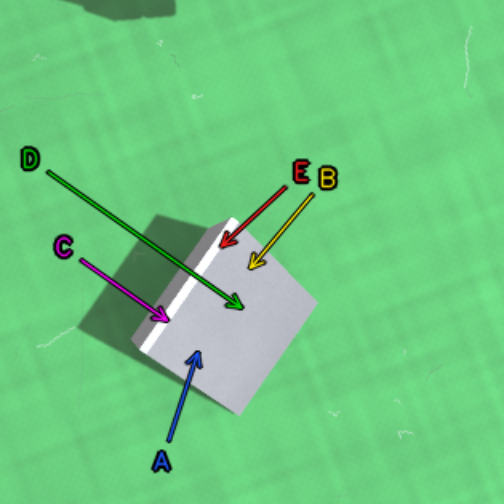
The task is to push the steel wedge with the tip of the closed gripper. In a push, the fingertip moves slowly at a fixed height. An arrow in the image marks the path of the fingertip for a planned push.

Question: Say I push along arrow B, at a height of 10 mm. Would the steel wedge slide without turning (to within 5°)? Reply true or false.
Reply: true
